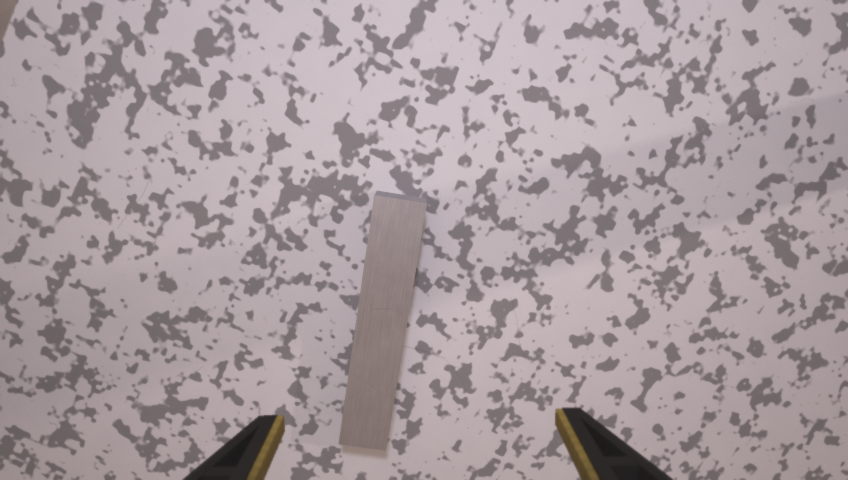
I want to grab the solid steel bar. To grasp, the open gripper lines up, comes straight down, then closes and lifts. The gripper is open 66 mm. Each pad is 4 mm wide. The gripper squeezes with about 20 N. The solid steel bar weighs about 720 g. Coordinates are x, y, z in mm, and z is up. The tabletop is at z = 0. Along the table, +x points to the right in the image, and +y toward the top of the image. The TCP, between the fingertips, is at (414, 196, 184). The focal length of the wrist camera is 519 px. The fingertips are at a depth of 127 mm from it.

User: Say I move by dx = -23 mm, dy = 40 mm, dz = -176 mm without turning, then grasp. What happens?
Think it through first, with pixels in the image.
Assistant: Open fingertips: (316, 184) and (434, 182)
Their height above the table: 8 mm
Way in: clear.
Between the pads: nothing. They close 3 mm to the side of it.
Answer: The fingers miss it, and close on air.
